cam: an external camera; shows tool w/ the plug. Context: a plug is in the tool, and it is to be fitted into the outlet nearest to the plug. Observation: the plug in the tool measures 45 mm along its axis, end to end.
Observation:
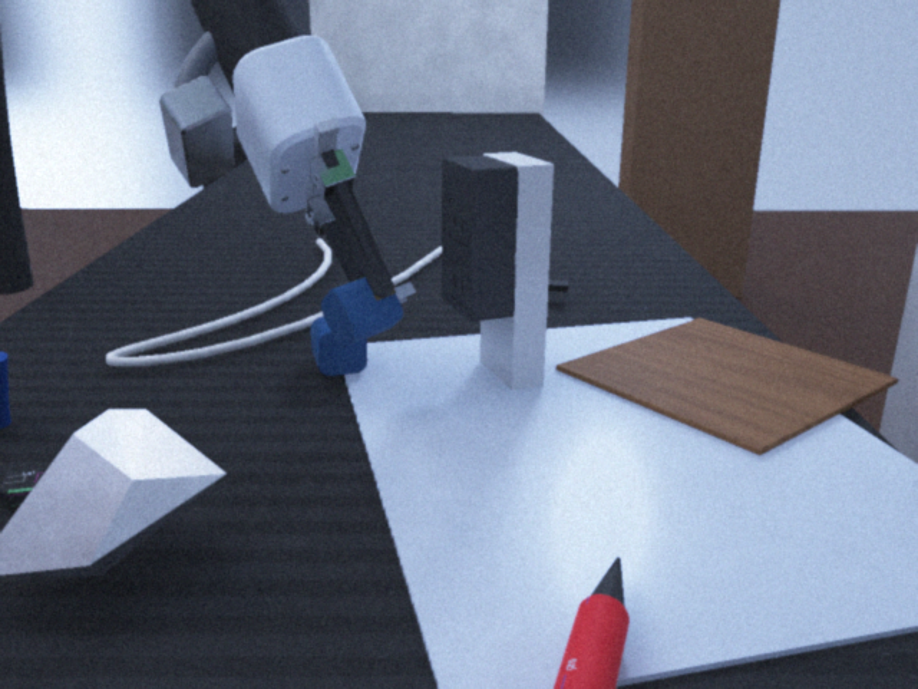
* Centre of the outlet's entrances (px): [458, 283]
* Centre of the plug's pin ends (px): [408, 291]
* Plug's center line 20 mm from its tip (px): [378, 303]
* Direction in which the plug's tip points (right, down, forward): [0.78, -0.35, 0.51]
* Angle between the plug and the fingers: 92°
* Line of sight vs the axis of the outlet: 69°
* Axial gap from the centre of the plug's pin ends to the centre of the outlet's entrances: 29 mm
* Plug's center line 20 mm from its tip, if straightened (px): [373, 295]
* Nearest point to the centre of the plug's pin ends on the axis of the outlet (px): [408, 288]
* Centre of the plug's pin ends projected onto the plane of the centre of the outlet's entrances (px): [458, 286]
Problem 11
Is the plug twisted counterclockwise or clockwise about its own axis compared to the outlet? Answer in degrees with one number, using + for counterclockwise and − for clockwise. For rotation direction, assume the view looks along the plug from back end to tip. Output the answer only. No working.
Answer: 35
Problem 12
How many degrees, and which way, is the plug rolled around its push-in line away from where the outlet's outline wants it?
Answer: 35° counterclockwise.
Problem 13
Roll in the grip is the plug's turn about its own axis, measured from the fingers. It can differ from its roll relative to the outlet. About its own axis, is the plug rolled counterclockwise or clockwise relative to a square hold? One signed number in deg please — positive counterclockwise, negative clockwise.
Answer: -3
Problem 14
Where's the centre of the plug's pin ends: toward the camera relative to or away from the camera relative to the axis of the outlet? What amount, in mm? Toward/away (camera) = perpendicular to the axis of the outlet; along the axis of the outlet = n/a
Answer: Hard to tell from this view: somewhere between 8 mm toward and 2 mm away. I'd look again from closer, or from another side.
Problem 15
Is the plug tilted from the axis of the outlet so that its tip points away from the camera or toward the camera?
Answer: Away
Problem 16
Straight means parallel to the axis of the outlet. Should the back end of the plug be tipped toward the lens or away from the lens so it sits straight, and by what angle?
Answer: Away from the lens, 13°
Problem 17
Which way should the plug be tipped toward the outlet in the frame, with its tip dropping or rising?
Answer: dropping
